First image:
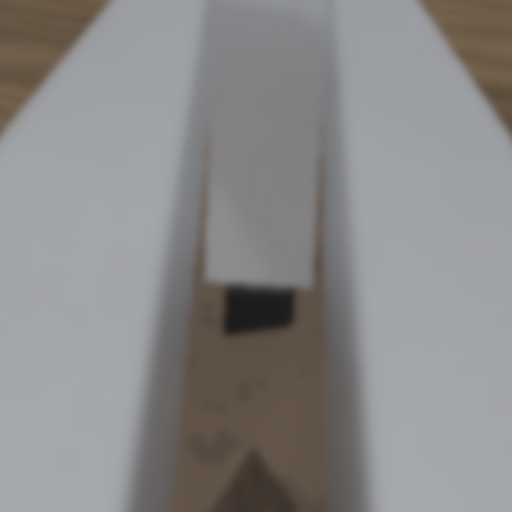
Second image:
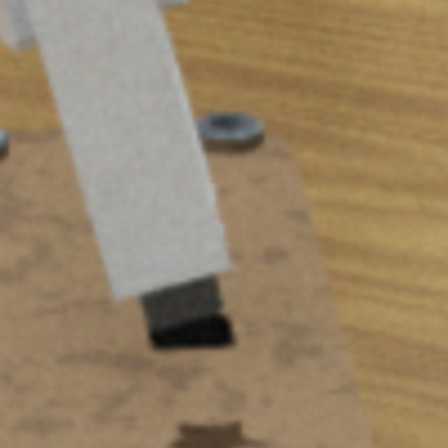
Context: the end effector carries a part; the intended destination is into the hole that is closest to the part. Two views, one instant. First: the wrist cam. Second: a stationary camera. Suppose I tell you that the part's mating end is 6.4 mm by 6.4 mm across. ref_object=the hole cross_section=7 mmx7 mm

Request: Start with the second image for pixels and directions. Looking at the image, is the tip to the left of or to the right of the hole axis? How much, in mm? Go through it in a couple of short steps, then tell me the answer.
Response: Tip at [184, 306], hole at [190, 332]
Gap along the axis ≈ 2.9 mm
Pushed straight in, it lands at [184, 338]
Its miss has a component of 5.9 px to the left
Scale that way ≈ 12.23 px/mm
Offset = 5.9 / 12.23 = 0.5 mm
So: left, 0.5 mm
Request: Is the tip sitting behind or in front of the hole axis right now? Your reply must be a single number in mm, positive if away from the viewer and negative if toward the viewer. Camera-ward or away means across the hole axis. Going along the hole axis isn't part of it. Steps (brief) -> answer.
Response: The second image: tip at [184, 306], hole at [190, 332]
The first image: tip at [259, 269], hole at [259, 304]
Let g be the gap along the axis, d the offset away from the second image's camera, and s the offset to the right in the second image
s ≈ -0.5 mm
In the second image it looks 2.1 mm out along the axis: 0.91 g + 0.4 d = 2.1
In the first image it looks 3.0 mm out along the axis: 0.78 g - 0.6 d + 0.17 s = 3.0
Solving: g = 2.9 mm, d = -1.4 mm
So: -1.4
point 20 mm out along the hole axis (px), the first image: [214, 122]
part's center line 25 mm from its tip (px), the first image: [268, 36]
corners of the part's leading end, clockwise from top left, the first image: [227, 243], [292, 248], [292, 295], [224, 291]
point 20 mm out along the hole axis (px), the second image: [186, 106]
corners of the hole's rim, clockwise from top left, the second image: [144, 317], [229, 313], [237, 347], [150, 351]
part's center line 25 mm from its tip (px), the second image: [102, 33]
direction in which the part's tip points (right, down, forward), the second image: [0.31, 0.89, 0.34]
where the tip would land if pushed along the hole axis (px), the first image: [265, 294]
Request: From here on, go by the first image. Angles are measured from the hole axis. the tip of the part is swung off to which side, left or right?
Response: left
